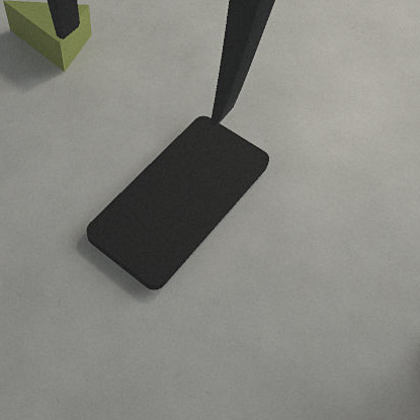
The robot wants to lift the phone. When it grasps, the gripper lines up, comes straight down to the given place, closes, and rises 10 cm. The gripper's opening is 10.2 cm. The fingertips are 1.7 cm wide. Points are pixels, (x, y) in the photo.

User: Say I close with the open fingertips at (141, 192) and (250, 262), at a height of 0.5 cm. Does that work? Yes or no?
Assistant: No
